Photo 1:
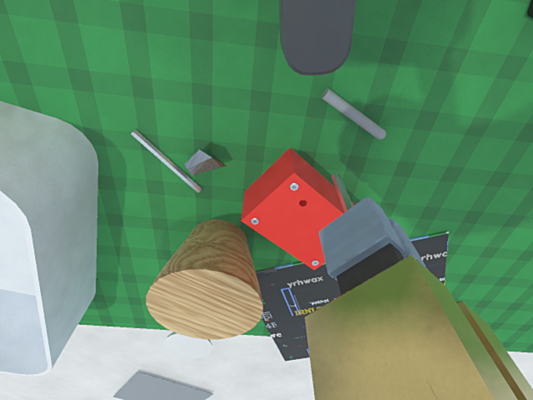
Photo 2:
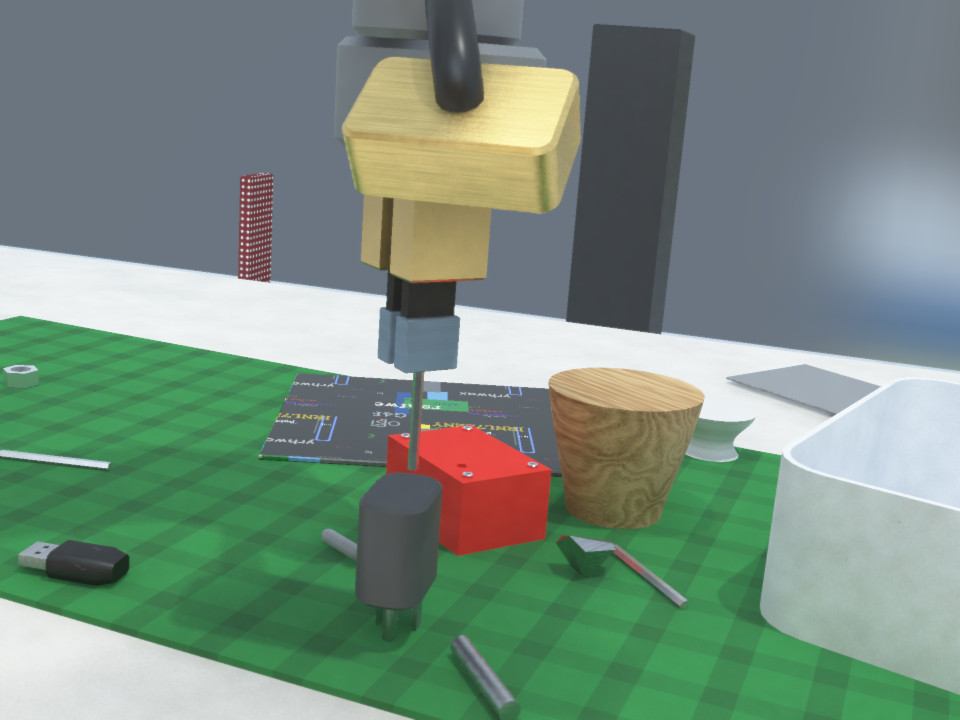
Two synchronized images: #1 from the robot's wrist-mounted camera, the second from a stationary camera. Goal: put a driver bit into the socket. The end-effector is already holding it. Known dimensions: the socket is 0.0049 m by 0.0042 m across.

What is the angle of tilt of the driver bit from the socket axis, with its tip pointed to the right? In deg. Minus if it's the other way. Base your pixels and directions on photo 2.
0.0
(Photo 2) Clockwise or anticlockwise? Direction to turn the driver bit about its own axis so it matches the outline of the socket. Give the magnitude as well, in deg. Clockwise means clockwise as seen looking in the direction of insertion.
Hard to tell from this view: somewhere between 29.0° clockwise and 9.0° anticlockwise. I'd look again from closer, or from another side.
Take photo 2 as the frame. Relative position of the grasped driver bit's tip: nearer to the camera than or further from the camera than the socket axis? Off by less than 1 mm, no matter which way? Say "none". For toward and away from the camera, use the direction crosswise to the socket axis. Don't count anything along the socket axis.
Nearer
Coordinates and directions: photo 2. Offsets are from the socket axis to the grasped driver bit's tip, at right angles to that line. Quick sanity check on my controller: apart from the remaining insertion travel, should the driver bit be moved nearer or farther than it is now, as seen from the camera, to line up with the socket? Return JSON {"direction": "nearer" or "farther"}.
{"direction": "farther"}
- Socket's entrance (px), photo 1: (303, 203)
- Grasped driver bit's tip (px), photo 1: (335, 175)
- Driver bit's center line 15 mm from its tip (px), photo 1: (342, 192)
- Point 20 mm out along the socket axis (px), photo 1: (307, 227)
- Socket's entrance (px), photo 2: (461, 465)
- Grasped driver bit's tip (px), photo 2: (413, 469)
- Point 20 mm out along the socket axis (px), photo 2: (465, 418)
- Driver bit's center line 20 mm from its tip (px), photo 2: (415, 419)
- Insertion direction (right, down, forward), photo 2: [-0.07, 0.97, 0.25]
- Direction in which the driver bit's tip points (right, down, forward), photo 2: [-0.07, 0.97, 0.25]
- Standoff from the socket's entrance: 2.2 mm
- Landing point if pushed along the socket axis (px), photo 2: (412, 474)
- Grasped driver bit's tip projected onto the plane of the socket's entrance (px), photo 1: (334, 173)
